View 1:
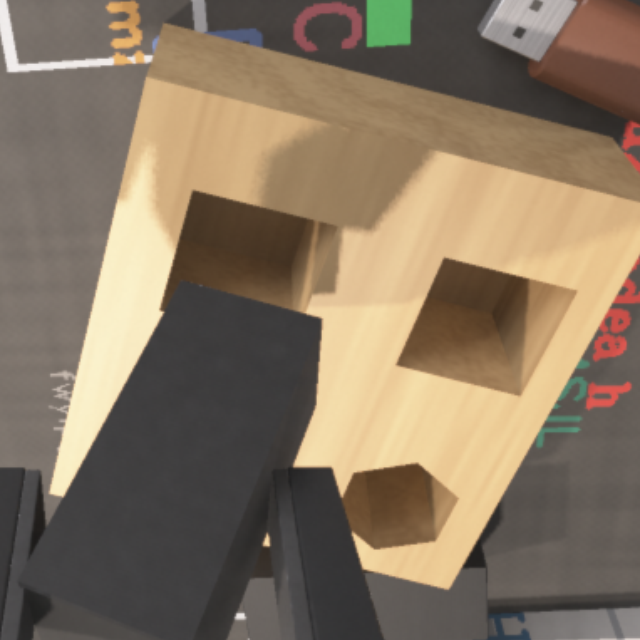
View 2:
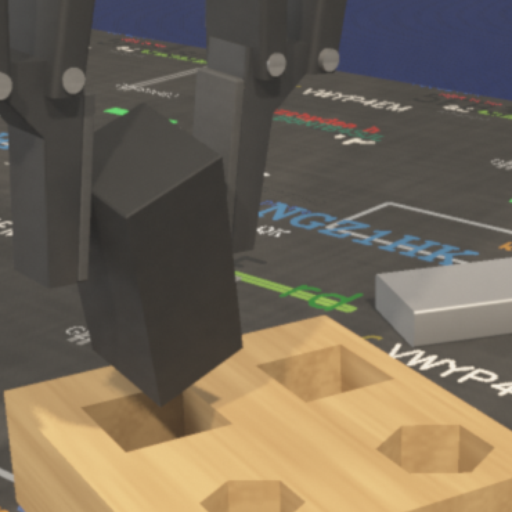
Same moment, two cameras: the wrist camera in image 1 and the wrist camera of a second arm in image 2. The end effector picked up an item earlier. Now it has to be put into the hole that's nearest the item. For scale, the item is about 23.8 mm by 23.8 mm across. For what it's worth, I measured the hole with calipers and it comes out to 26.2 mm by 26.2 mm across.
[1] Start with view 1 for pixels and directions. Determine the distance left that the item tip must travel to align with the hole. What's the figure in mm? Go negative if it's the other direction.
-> +1.5
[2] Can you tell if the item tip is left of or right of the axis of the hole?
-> right
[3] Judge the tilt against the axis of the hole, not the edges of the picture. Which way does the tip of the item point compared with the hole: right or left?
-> Right
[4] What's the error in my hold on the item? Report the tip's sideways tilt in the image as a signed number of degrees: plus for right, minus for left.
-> 18.1°
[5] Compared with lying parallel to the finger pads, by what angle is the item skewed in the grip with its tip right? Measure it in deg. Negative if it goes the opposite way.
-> +23.5
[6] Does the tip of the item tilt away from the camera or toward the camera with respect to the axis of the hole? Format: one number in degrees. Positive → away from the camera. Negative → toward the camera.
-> -17.3
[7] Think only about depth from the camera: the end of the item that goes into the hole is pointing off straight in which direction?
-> Toward the camera
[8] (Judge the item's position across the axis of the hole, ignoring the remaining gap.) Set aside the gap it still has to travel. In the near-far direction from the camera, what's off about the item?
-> It's too far from the camera.
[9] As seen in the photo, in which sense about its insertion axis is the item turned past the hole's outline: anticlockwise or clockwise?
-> anticlockwise
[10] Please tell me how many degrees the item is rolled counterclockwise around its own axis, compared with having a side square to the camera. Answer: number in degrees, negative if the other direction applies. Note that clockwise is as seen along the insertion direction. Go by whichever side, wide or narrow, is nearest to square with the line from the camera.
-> +15.0
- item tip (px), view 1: [251, 343]
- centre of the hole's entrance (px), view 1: [245, 270]
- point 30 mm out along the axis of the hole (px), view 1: [240, 369]
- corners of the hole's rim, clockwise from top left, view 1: [192, 189], [338, 226], [294, 344], [158, 310]
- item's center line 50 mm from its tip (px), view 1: [127, 614]
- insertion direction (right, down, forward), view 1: [0.10, -0.51, 0.86]
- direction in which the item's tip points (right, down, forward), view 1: [0.40, -0.69, 0.60]
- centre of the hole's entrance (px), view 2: [155, 415]
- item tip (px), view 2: [167, 349]
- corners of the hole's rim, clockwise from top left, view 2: [80, 407], [182, 382], [233, 424], [125, 452]
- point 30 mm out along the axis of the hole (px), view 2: [147, 292]
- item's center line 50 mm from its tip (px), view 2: [138, 179]
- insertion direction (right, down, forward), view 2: [0.02, 0.91, 0.42]
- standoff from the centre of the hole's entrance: 17.2 mm
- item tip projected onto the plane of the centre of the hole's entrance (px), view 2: [171, 419]
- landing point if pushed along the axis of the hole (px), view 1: [252, 289]
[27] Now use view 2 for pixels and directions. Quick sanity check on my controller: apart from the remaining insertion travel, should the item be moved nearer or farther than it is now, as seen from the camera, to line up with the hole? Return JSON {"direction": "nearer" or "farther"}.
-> {"direction": "farther"}
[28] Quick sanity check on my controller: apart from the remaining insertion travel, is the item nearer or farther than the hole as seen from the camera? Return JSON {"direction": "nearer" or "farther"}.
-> {"direction": "nearer"}
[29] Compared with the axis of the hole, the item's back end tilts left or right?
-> left
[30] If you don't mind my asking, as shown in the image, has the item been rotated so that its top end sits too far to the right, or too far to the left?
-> Its top end sits 4.4° too far to the left.
